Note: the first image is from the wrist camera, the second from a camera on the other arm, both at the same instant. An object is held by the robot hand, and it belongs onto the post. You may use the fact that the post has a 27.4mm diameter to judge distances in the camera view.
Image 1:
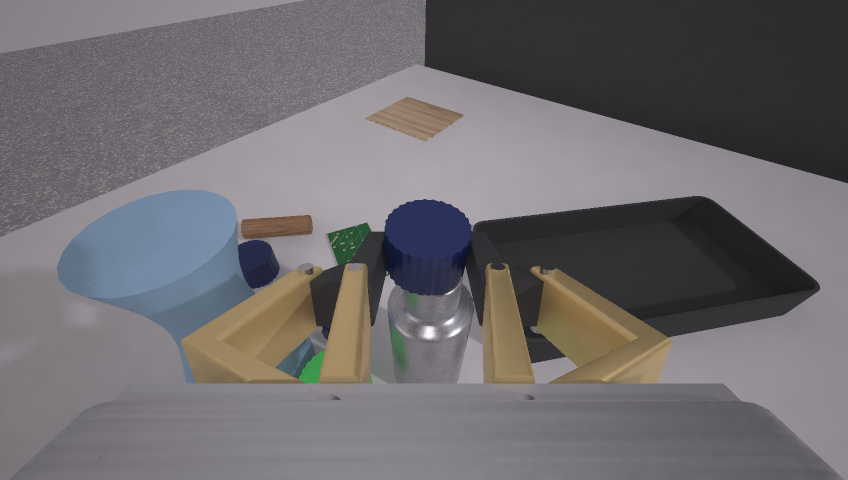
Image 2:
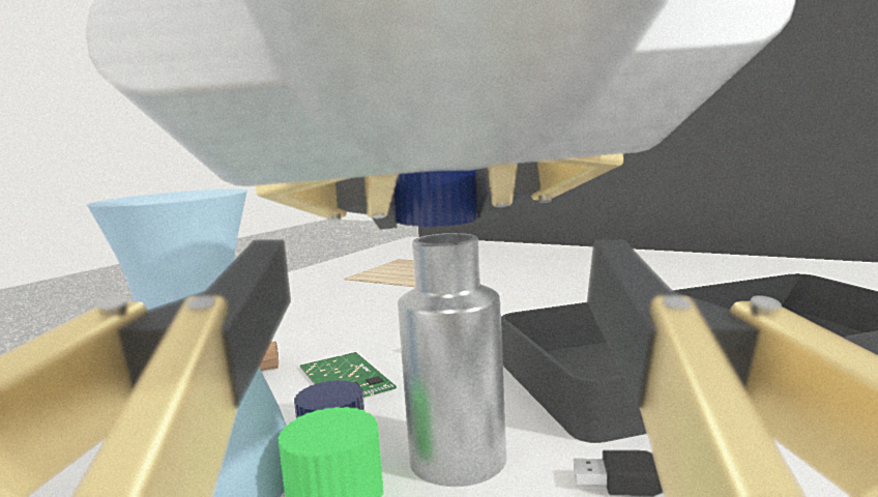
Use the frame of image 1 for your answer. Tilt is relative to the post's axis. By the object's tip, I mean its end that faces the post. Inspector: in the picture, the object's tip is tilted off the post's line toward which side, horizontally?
Left

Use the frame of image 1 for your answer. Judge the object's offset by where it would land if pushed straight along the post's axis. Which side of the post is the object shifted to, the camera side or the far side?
The camera side, 2.6 mm.

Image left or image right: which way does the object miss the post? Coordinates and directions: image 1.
Image left

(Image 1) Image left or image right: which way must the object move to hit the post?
Image right

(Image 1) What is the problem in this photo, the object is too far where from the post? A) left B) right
A
